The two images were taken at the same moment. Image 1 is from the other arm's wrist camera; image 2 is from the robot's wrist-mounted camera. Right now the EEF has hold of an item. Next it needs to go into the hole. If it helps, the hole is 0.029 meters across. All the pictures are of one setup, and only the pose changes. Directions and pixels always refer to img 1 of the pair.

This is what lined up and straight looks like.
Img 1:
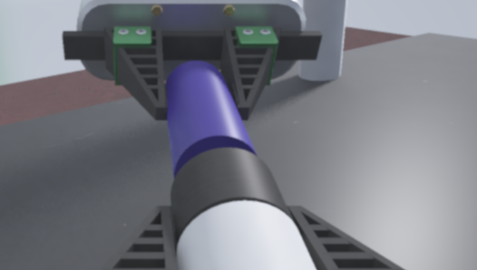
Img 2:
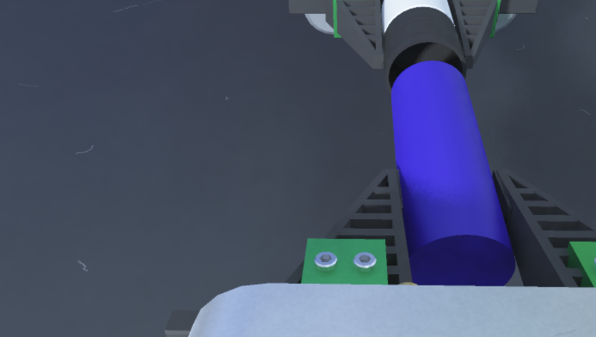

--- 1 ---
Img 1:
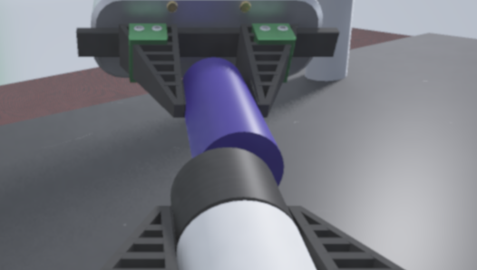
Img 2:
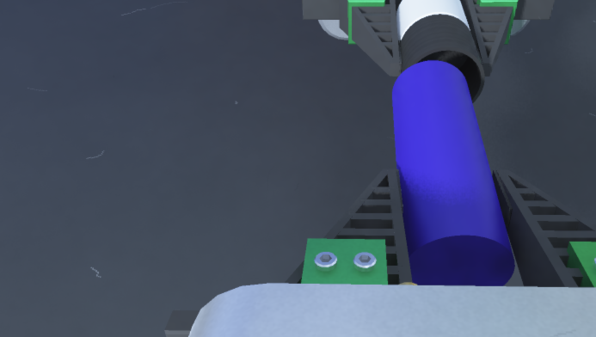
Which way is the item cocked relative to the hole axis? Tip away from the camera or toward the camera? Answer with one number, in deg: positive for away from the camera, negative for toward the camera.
0
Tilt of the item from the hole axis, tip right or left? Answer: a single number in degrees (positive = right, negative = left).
0
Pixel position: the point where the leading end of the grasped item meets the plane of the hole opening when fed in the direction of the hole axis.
(245, 188)
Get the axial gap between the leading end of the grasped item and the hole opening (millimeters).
10.6 mm

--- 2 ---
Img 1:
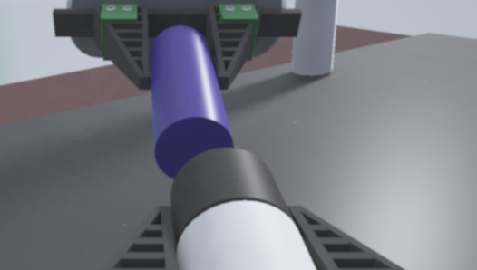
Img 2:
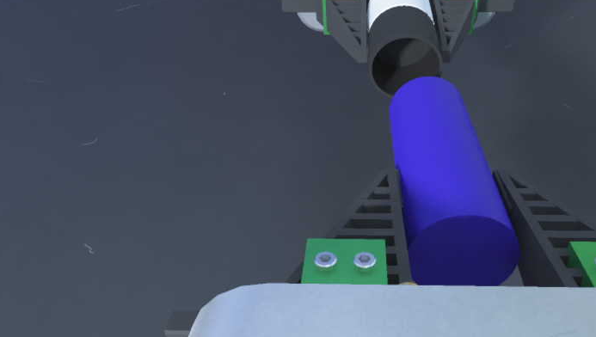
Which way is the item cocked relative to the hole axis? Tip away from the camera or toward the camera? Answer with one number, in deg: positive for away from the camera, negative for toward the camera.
8
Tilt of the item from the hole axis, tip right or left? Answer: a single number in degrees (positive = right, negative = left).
-2
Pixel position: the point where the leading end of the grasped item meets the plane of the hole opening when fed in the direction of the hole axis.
(203, 195)
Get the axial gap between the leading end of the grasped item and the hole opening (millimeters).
30.8 mm

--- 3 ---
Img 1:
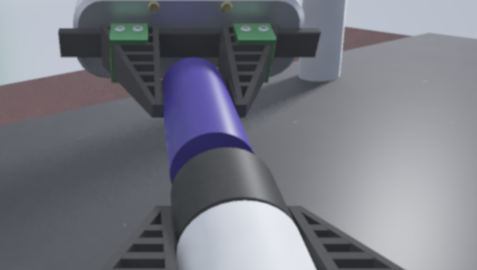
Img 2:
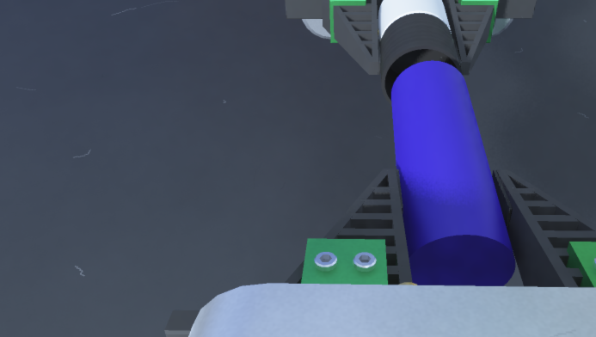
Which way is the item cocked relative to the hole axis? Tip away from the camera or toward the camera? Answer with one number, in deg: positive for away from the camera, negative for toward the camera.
0
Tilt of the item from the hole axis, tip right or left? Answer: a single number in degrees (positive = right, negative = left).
0
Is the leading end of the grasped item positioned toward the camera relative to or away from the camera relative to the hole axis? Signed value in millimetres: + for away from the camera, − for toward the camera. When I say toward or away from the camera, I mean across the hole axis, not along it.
-2.2
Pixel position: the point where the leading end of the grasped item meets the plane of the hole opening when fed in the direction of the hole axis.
(217, 189)
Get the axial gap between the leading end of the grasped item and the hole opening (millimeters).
11.2 mm

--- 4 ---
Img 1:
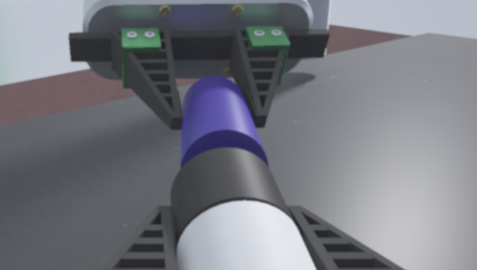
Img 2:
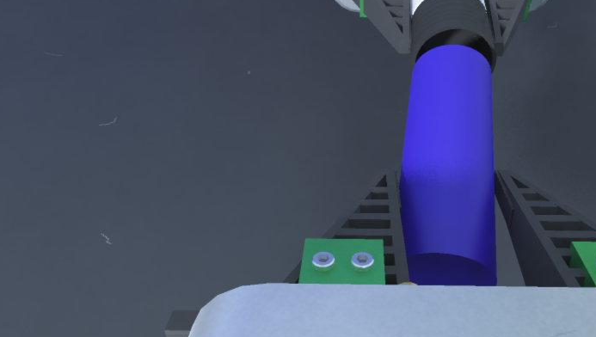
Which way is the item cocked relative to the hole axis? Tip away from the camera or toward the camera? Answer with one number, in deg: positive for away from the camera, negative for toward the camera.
-7
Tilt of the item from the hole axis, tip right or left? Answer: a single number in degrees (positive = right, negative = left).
-3
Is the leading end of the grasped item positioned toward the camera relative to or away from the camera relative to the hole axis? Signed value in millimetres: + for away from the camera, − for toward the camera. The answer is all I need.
-1.2
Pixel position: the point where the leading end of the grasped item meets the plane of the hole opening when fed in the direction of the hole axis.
(229, 189)
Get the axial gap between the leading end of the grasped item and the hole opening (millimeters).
11.6 mm
